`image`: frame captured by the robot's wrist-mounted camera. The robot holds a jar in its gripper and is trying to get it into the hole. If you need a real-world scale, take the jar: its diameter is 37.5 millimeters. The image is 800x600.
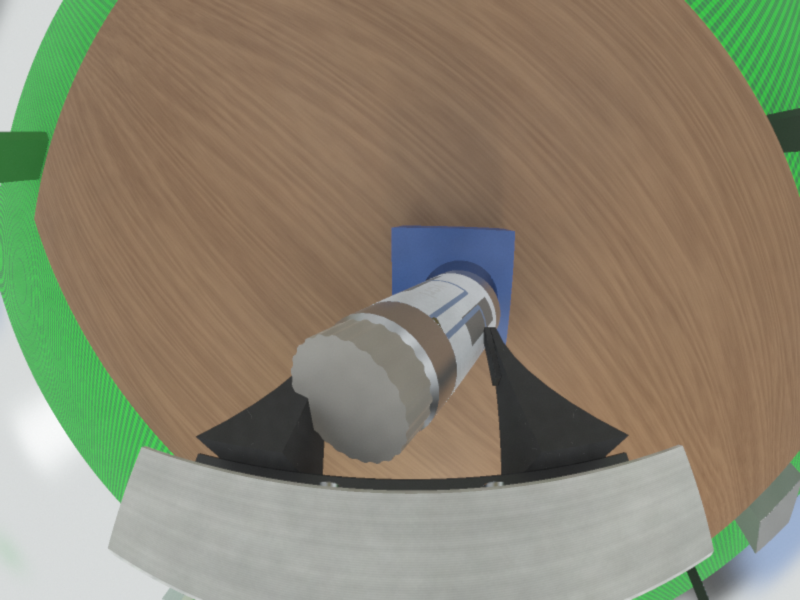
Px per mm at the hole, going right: 1.9
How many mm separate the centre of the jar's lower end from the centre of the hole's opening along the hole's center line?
Can't tell exactly when looking along the axis: roughly 8 to 25 mm. A side view would settle it.
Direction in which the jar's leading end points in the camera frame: [0.50, -0.24, 0.83]
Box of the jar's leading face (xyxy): [428, 274, 496, 344]
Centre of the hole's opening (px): (459, 299)
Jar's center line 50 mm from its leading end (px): (410, 351)
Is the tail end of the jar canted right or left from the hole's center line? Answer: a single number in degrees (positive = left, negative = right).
20
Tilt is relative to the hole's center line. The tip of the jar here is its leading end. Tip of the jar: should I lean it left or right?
Left.
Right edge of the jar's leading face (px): (496, 309)
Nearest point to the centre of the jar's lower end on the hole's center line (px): (460, 309)
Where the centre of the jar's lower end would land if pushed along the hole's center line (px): (460, 299)
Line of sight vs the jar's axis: 25°
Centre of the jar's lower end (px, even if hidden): (461, 310)
